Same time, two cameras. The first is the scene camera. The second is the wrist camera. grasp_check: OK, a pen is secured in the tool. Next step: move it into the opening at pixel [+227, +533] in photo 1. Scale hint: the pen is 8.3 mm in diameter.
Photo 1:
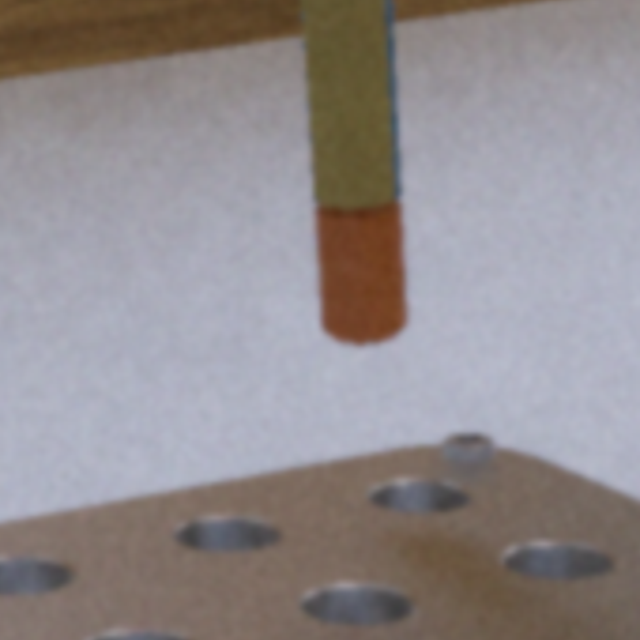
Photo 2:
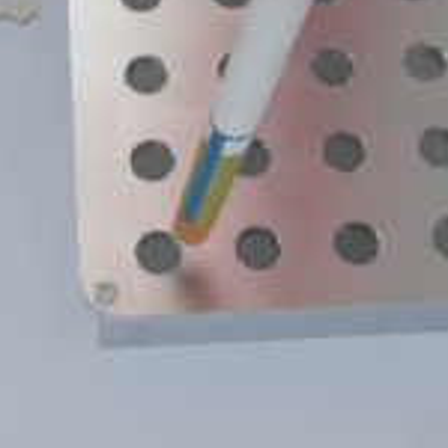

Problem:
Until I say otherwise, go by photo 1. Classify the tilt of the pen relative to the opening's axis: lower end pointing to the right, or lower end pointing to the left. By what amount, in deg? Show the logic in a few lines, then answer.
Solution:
Lower end at x=365, y=335
20 mm back along its center line: x=353, y=127
If it were straight, that would be at x=368, y=126
The difference has a component of 15.2 px to the left
At about 10.87 px/mm, that's 15.2 / 10.87 = 1.4 mm
Its rear end leans asin(1.4 / 20) = 4° that way, so its lower end points to the right
So: right, 4°
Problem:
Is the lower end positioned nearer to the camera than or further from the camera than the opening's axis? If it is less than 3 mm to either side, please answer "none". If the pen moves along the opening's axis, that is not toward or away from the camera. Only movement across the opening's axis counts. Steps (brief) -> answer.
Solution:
Photo 1: lower end at x=365, y=335, opening at x=227, y=533
Photo 2: lower end at x=191, y=228, opening at x=257, y=247
Let g be the gap along the axis, d the offset away from photo 1's camera, and s the offset to the right in photo 1
s ≈ 12.8 mm
In photo 1 it looks 18.7 mm out along the axis: 0.95 g + 0.33 d - 0.01 s = 18.7
In photo 2 it looks -0.3 mm out along the axis: 0.33 g - 0.92 d + 0.19 s = -0.3
Solving: g = 16.7 mm, d = 9.0 mm
So: further
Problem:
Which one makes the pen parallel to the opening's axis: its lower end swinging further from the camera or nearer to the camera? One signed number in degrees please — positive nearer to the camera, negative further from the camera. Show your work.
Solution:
Lower end at x=365, y=335
20 mm back along its center line: x=353, y=127
If it were straight, that would be at x=368, y=126
The difference has a component of 1.3 px nearer to the camera
At about 2.07 px/mm, that's 1.3 / 2.07 = 0.6 mm
Its rear end leans asin(0.6 / 20) = 2° that way, so its lower end points further from the camera
So: 2
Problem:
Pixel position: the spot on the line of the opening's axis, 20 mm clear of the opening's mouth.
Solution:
x=227, y=326
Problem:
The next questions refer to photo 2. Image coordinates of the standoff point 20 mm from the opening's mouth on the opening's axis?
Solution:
x=267, y=216
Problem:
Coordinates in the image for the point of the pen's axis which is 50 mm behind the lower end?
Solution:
x=227, y=136
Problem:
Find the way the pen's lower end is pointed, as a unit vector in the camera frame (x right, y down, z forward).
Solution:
[-0.08, 0.43, 0.90]
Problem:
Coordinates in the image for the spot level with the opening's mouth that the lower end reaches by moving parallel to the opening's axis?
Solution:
x=187, y=253
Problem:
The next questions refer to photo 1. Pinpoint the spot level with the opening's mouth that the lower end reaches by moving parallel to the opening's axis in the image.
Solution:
x=362, y=504
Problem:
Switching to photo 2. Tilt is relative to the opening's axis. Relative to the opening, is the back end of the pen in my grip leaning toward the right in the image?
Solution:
Yes
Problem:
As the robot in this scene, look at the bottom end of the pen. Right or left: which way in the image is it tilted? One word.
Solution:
left
